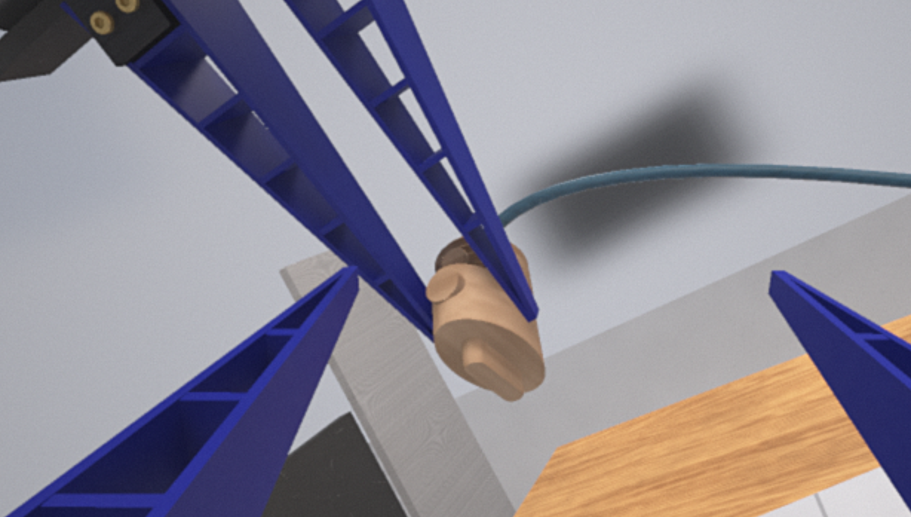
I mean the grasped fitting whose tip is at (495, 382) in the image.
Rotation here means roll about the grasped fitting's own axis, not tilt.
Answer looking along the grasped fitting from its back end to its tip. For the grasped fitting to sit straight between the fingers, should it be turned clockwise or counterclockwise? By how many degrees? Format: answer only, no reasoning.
Clockwise, 2.8 degrees

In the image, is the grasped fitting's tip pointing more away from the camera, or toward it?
Toward
